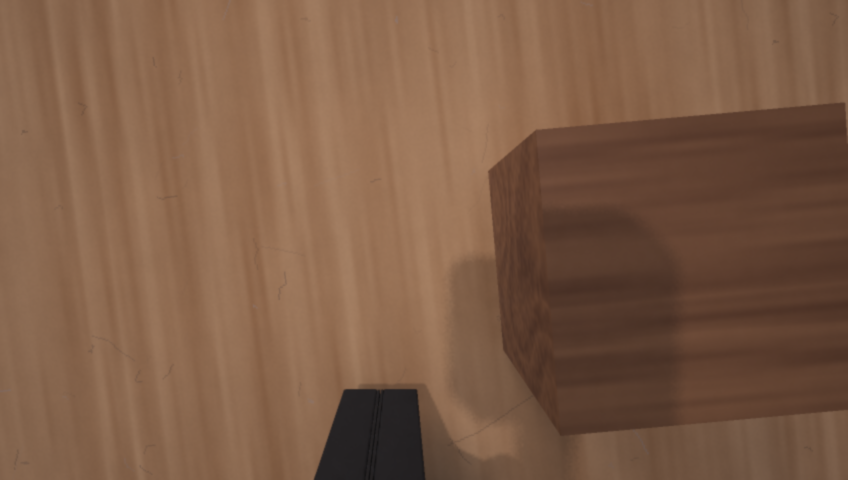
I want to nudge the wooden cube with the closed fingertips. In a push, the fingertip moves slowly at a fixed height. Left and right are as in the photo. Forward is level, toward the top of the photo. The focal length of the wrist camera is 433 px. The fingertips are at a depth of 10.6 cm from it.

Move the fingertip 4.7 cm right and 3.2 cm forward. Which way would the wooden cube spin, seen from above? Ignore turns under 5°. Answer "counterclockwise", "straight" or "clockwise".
counterclockwise
